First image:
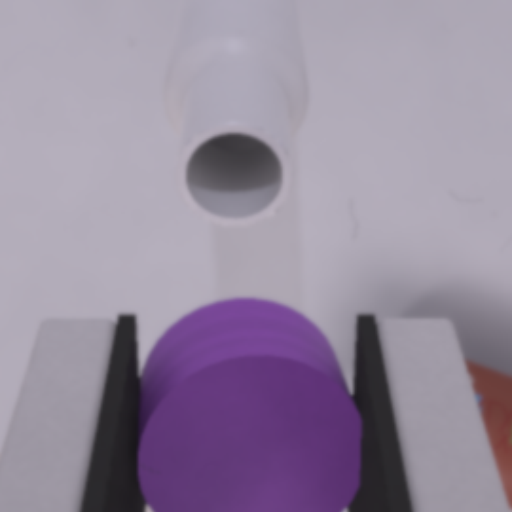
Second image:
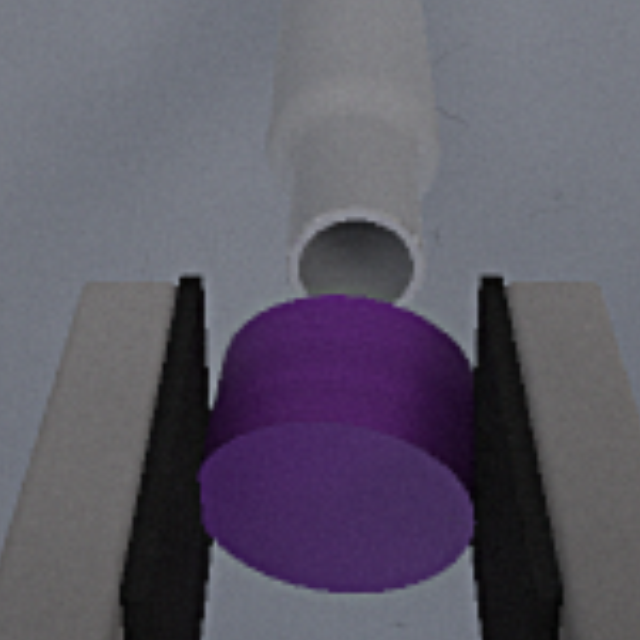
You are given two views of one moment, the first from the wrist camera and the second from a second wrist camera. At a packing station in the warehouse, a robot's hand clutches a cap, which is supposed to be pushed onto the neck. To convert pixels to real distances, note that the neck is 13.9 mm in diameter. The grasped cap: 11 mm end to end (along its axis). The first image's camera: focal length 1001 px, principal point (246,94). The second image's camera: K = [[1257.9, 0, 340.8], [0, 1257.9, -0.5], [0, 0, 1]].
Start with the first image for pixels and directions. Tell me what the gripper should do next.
Swing the cap's rear end 5.7 degrees left and 10.2 degrees away from the camera, pivoting on its leading end. Move the cap 1.0 mm left and 8.8 mm towards the camera. Then slide it straight on.
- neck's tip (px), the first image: (234,176)
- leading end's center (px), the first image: (240,390)
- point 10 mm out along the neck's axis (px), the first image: (233,221)
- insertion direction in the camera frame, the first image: [0.00, -0.41, 0.91]
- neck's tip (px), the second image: (355,268)
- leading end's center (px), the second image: (348,381)
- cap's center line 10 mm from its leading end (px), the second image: (334,497)
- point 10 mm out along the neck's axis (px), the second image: (357,334)
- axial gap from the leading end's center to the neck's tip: 26.5 mm
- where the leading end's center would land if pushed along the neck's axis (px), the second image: (347,192)
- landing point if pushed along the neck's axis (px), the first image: (241,241)

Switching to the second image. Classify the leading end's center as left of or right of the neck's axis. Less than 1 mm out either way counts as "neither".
neither
